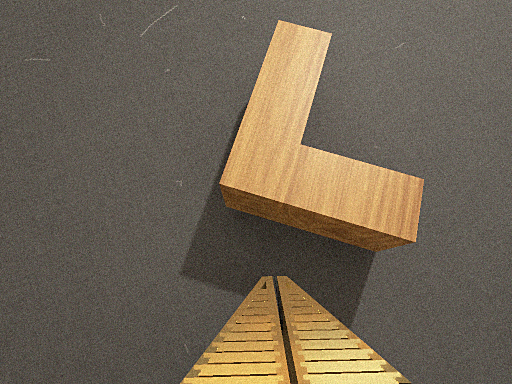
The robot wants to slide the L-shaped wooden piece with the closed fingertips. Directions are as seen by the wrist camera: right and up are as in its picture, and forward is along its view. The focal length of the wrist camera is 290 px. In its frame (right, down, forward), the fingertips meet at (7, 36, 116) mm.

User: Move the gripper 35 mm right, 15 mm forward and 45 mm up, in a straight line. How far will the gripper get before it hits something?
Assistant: About 25 mm

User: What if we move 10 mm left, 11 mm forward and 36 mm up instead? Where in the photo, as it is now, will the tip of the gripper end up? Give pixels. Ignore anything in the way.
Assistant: (250, 193)

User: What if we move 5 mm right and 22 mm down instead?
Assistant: (286, 337)
